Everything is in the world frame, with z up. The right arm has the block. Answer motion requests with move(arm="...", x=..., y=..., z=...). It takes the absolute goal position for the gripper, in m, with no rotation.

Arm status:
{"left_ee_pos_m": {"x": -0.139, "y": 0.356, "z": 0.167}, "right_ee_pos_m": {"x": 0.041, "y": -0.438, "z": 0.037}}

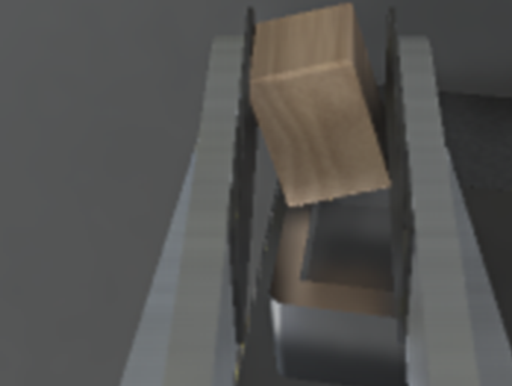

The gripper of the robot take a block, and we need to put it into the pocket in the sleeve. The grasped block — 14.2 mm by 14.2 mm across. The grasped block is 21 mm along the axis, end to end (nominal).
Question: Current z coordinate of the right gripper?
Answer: 0.037 m
